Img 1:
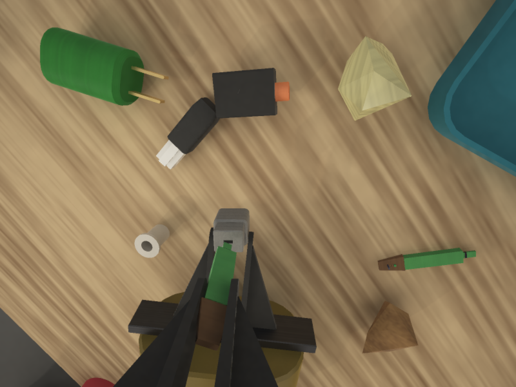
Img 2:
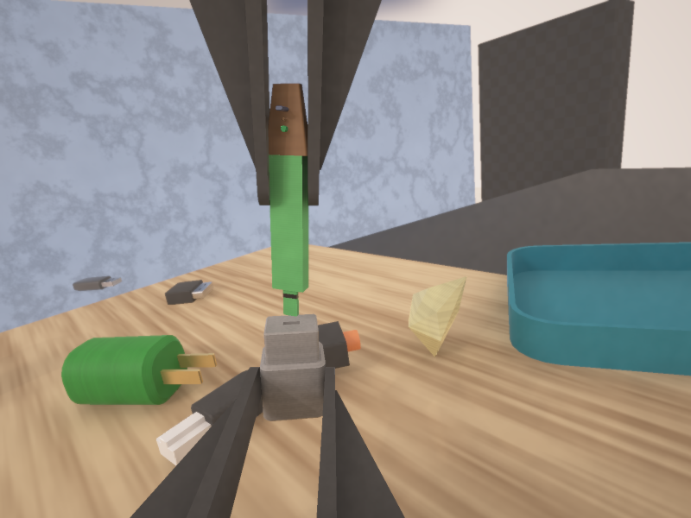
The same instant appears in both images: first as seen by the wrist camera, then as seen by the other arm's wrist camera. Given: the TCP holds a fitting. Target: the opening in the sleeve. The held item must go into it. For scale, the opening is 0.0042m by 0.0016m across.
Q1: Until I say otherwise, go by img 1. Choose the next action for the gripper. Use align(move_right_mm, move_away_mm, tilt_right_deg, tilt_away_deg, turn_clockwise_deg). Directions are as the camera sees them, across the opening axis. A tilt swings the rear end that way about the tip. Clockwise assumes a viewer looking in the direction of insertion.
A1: align(0.0, 0.0, -2, 0, -23)
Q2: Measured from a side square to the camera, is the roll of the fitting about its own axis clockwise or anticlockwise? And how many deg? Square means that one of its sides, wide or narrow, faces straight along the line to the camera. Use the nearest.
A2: Hard to tell from this view: probably between 29° clockwise and 3° anticlockwise. A closer look or another angle would help.
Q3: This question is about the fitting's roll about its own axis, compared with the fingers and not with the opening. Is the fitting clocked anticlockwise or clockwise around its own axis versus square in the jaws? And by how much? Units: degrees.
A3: Hard to tell from this view: somewhere between 35° clockwise and 2° clockwise. A closer look or another angle would help.
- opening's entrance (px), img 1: [228, 241]
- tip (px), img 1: [227, 244]
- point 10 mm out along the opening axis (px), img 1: [225, 253]
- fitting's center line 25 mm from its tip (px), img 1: [220, 279]
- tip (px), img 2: [291, 314]
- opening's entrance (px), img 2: [291, 323]
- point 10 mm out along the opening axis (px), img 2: [289, 285]
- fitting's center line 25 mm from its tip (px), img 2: [289, 216]
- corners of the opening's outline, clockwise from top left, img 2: [283, 322], [299, 321], [299, 323], [282, 324]
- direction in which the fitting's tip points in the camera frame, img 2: [-0.02, 0.96, 0.29]
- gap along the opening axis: 2.3 mm
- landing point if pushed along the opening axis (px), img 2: [291, 323]
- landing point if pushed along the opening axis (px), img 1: [228, 241]
